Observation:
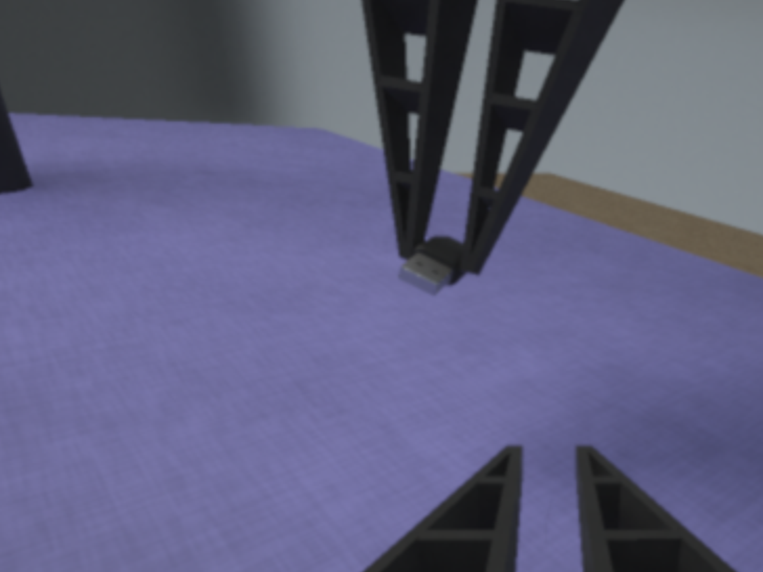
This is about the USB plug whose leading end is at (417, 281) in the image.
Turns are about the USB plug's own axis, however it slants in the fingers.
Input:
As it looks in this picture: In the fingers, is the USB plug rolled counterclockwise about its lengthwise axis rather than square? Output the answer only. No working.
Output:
no
